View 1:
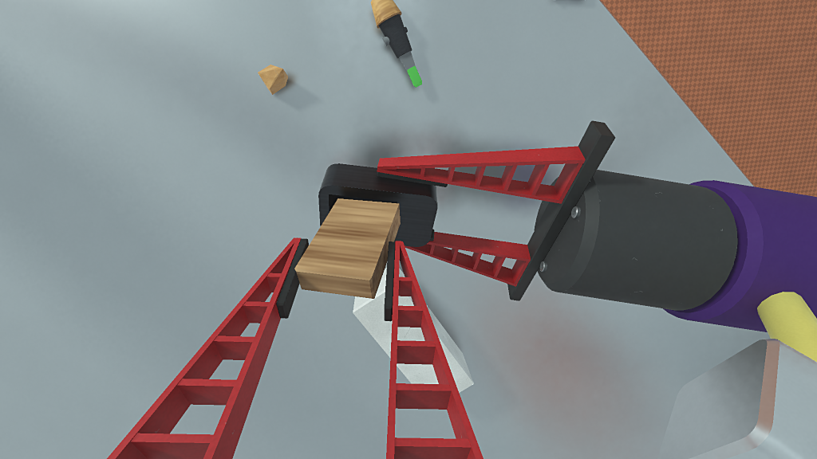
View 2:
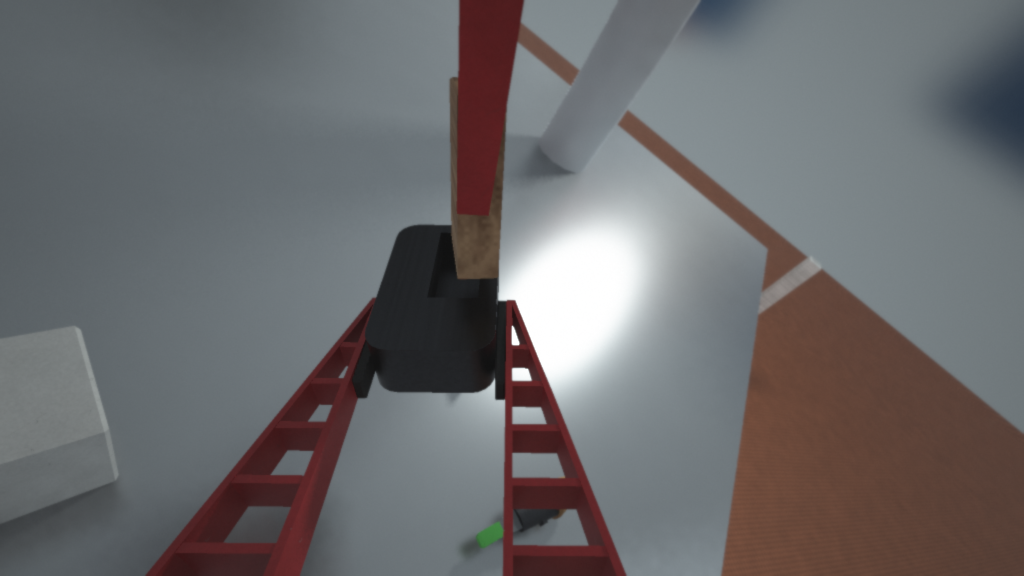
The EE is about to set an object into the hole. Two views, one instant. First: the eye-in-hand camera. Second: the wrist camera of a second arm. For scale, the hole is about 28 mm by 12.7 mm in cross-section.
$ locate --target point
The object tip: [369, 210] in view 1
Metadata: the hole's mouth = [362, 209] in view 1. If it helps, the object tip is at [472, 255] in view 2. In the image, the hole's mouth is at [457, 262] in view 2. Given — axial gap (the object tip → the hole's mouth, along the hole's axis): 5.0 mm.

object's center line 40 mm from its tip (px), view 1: [335, 283]
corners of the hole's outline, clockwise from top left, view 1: [328, 194], [397, 201], [394, 224], [329, 217]
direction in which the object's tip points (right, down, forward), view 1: [0.19, -0.62, 0.76]
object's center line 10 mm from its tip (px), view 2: [473, 219]
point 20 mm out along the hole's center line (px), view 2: [452, 198]
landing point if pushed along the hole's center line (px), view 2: [473, 270]
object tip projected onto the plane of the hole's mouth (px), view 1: [370, 202]
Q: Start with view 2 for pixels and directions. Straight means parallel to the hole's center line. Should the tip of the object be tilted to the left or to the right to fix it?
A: The tip should be tilted to the right.
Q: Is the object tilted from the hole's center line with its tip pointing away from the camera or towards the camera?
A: towards
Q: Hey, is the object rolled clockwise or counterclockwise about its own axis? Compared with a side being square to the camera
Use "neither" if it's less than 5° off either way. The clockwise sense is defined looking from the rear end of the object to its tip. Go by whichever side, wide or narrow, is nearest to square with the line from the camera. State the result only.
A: counterclockwise
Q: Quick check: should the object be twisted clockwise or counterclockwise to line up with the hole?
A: clockwise
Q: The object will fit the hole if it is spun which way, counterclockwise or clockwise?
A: clockwise
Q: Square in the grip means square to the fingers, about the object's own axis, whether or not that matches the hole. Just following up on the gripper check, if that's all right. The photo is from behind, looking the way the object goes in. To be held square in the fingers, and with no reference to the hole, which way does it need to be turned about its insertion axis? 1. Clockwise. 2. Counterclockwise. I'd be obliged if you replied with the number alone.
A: 1
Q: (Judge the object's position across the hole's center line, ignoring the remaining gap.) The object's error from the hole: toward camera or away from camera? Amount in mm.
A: Toward camera, 3.8 mm.
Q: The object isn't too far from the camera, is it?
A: No, it isn't.
